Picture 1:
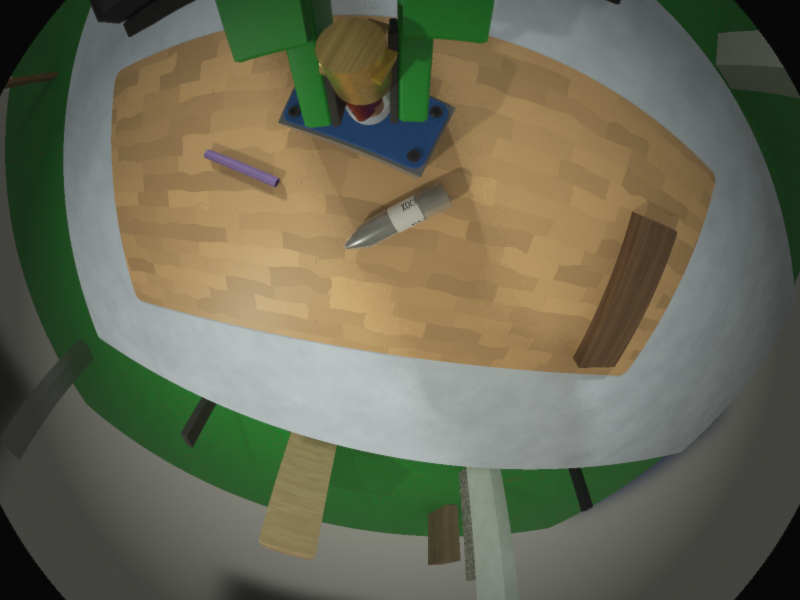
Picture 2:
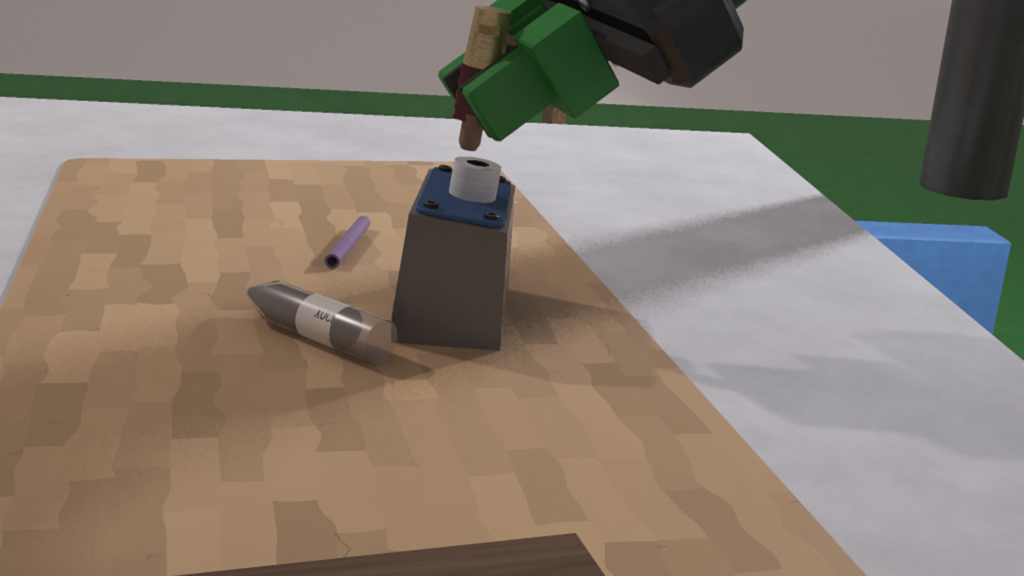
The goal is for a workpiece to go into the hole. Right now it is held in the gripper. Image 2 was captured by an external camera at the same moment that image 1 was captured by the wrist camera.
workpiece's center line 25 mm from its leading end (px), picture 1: [365, 87]
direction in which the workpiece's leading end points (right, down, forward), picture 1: [-0.01, -0.42, 0.91]
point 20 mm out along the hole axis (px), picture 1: [360, 80]
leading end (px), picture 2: [468, 149]
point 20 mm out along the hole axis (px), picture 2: [487, 113]
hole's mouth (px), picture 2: [478, 163]
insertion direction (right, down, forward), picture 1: [-0.01, -0.42, 0.91]

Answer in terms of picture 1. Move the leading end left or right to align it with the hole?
left

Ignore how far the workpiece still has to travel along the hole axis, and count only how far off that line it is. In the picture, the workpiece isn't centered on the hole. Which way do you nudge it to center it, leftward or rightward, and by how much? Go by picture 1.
Leftward, 0.8 mm
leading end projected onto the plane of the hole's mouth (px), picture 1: [373, 111]

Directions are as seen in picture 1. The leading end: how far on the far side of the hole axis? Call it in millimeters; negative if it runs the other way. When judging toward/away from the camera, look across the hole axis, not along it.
-6.9

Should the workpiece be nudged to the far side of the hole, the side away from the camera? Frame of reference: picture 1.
Yes
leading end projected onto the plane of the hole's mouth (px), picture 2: [465, 164]
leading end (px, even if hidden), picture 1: [372, 107]
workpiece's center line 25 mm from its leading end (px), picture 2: [479, 85]
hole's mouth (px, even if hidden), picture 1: [366, 97]
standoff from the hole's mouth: 6.0 mm

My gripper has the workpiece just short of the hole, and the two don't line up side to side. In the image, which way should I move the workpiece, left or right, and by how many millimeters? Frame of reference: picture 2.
Right, 4.7 mm

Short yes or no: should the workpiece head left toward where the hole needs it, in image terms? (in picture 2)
No
